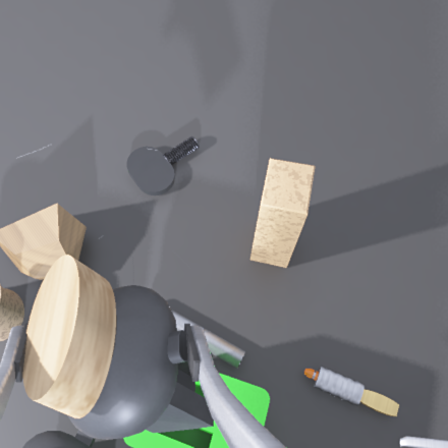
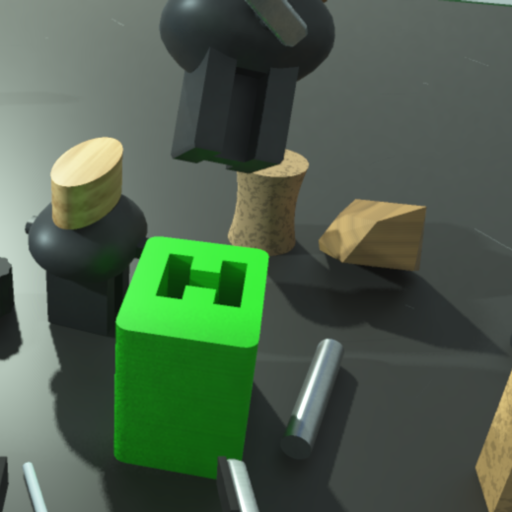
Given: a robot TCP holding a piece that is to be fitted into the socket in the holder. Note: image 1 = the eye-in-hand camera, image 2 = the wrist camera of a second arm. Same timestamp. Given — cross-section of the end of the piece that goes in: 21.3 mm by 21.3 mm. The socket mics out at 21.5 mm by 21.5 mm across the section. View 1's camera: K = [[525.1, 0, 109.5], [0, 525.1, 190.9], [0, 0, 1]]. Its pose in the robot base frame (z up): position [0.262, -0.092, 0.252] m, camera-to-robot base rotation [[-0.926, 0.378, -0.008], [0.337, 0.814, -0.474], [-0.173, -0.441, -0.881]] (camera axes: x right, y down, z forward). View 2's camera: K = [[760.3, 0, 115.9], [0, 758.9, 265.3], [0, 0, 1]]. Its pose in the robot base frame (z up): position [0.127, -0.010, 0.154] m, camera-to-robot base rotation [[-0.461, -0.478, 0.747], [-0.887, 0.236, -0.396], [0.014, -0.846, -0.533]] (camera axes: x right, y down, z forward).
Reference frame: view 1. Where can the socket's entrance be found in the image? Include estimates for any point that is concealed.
(187, 410)

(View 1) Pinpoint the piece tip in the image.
(184, 394)

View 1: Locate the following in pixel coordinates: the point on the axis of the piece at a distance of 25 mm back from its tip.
(133, 366)

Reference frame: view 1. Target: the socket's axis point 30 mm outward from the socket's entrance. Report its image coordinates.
(182, 403)

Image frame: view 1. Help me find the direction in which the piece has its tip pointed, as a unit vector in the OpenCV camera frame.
[0.65, 0.52, 0.55]

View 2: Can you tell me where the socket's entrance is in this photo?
(203, 279)

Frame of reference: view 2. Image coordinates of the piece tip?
(223, 161)

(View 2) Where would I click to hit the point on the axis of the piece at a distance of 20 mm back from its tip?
(237, 79)

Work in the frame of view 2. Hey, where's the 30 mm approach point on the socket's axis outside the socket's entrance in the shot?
(212, 175)

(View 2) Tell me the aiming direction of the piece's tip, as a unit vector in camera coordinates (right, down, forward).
[-0.17, 0.99, -0.02]

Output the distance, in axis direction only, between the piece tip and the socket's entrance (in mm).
34.0 mm

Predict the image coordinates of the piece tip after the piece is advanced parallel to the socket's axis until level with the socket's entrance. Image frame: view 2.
(212, 280)

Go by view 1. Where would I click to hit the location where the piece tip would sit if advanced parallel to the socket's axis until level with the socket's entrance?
(189, 403)

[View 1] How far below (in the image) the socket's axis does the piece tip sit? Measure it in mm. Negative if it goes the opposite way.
-2.3

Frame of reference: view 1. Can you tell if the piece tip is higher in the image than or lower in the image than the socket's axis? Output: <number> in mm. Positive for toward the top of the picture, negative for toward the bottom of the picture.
2.3

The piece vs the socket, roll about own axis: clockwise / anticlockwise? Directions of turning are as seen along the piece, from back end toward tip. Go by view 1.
anticlockwise

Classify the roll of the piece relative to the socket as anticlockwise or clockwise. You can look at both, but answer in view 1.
anticlockwise

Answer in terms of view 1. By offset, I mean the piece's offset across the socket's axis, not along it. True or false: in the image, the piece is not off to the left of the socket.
True

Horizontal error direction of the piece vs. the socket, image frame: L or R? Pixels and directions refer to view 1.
R

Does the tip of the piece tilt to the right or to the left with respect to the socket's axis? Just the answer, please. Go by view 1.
right

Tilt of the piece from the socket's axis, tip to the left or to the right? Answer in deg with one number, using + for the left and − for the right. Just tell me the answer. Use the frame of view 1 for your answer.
-31.1

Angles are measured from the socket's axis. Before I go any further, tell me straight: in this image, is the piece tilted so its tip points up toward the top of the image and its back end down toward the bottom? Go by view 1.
No

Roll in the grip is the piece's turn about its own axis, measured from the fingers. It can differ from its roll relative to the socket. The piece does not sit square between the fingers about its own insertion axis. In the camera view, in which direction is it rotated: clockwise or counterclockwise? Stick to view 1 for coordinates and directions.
Clockwise

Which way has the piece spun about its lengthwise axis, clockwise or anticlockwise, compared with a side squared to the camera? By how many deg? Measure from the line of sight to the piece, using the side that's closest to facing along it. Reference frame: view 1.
anticlockwise, 29.7 degrees
